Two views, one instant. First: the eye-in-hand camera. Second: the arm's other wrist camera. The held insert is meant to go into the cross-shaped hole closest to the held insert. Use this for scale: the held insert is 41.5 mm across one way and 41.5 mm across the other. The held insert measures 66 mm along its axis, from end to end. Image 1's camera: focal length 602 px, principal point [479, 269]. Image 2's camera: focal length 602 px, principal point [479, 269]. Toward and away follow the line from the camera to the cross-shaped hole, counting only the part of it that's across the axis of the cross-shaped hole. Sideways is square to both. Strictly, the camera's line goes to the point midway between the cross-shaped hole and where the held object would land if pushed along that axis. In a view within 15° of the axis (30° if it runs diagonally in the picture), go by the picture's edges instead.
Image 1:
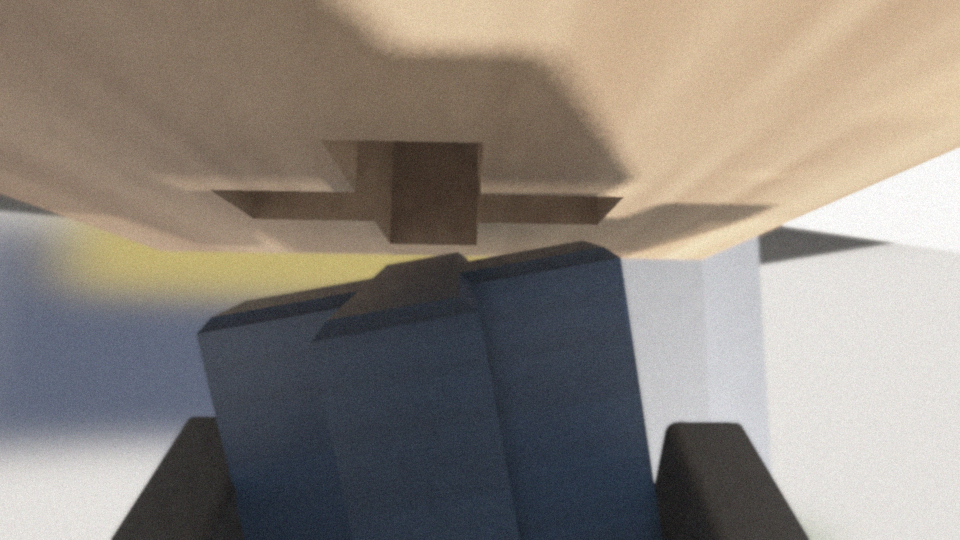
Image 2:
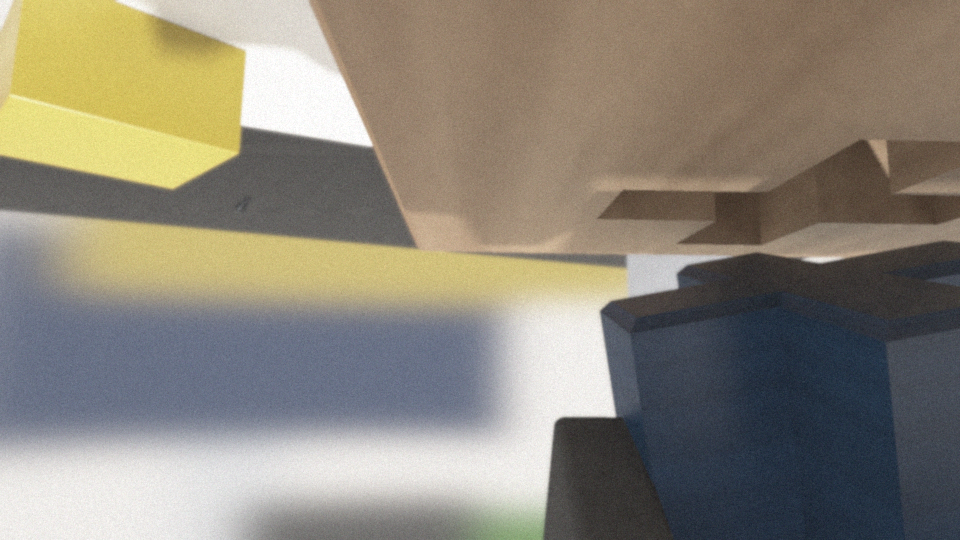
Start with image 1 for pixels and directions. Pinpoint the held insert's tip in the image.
[412, 275]
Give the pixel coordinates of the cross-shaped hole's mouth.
[422, 208]
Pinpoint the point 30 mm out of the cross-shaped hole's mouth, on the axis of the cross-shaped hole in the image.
[415, 489]
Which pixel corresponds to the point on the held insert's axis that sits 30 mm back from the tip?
[461, 536]
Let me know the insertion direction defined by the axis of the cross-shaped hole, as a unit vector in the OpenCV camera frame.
[0.01, -0.99, 0.15]
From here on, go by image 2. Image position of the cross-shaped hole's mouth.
[795, 208]
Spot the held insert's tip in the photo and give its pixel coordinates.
[802, 275]
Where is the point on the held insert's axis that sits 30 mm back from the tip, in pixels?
[831, 536]
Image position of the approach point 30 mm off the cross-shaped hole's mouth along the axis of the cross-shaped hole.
[814, 489]
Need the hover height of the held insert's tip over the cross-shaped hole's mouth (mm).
7.8 mm
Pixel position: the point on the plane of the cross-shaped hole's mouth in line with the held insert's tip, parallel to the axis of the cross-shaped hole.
[797, 204]
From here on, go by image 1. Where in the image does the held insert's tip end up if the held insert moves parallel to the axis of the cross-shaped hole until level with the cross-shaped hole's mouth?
[414, 204]
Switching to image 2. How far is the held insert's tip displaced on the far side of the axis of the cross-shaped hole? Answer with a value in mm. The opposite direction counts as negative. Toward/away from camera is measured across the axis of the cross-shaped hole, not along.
-2.0
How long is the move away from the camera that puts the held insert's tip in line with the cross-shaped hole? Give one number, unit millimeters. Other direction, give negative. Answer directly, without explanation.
2.0
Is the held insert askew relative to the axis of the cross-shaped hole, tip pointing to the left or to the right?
left
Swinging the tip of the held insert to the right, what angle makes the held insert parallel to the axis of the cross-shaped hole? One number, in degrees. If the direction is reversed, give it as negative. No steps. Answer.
2
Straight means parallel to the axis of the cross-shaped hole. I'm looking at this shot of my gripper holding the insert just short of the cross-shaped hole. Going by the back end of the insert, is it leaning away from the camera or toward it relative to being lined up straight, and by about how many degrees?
Away from the camera, 19°
